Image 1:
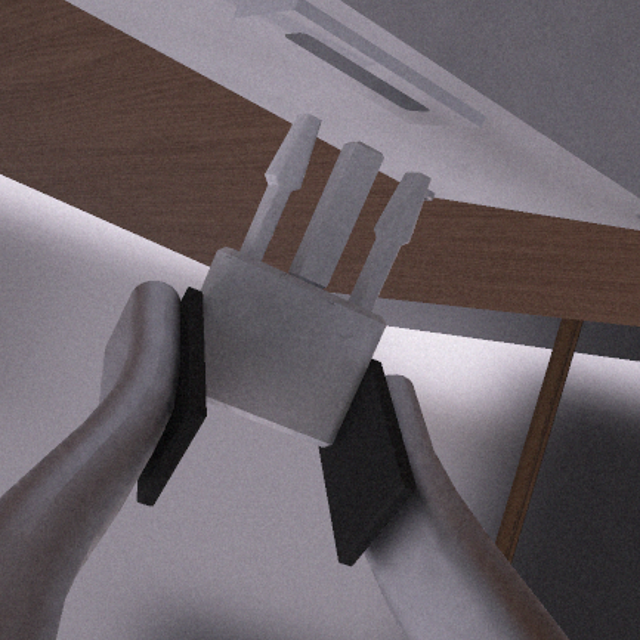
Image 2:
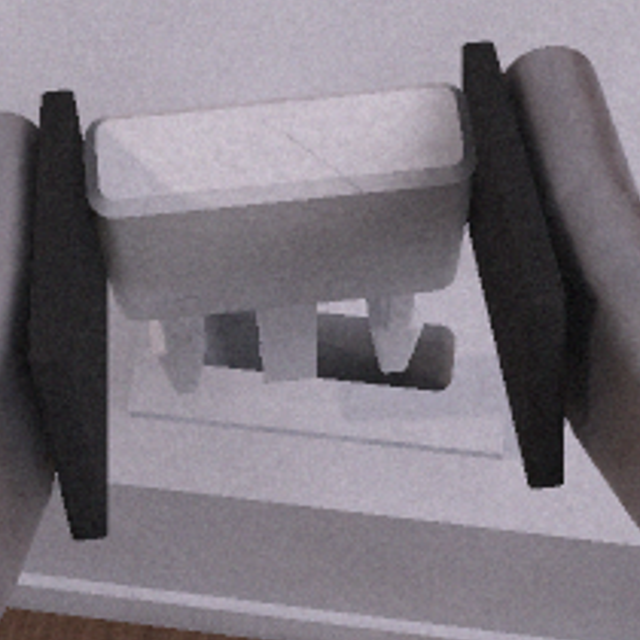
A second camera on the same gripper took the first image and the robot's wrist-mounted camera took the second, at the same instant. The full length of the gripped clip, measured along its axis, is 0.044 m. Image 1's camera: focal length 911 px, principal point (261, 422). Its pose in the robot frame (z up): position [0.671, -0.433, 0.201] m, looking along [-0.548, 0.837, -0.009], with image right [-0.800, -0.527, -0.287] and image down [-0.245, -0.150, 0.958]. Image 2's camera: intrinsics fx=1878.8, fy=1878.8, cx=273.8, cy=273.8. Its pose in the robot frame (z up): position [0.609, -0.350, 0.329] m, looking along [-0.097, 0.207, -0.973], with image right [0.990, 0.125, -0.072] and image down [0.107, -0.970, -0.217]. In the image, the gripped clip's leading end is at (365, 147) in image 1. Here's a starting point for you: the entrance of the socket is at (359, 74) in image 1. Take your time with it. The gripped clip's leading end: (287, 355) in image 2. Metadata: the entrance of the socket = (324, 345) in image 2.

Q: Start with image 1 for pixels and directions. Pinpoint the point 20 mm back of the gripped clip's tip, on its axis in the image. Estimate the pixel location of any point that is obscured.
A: (310, 271)

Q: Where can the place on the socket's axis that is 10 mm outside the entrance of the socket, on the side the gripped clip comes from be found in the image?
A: (334, 137)

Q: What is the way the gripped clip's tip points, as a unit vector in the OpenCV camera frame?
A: [0.40, -0.91, -0.13]

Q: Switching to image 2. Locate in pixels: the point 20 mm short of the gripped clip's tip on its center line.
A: (284, 272)

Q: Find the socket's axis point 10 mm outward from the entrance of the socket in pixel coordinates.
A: (321, 309)

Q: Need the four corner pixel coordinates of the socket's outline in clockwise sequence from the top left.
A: (201, 299), (457, 327), (450, 393), (191, 363)

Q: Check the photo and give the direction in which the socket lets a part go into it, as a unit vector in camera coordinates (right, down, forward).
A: [0.05, 0.37, 0.93]

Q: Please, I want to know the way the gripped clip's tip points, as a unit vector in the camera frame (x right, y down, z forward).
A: [0.02, 0.39, 0.92]

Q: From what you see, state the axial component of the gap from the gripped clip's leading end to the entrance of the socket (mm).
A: 10.1

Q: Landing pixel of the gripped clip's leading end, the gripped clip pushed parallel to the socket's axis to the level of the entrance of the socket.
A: (291, 390)

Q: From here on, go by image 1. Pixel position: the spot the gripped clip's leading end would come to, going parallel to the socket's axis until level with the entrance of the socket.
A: (391, 81)

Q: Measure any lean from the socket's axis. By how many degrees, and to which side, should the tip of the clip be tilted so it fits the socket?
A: 2.0° to the left

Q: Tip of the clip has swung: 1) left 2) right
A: 2

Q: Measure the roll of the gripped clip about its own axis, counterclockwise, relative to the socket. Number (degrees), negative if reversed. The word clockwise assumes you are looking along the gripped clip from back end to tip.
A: 13.7

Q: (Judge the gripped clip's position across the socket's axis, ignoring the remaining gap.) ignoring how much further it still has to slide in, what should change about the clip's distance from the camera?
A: make it farther

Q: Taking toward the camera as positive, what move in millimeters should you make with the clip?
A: -2.9 mm

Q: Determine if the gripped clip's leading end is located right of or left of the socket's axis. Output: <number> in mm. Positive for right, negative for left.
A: 4.9

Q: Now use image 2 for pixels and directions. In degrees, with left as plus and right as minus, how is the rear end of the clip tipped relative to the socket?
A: -1.8°
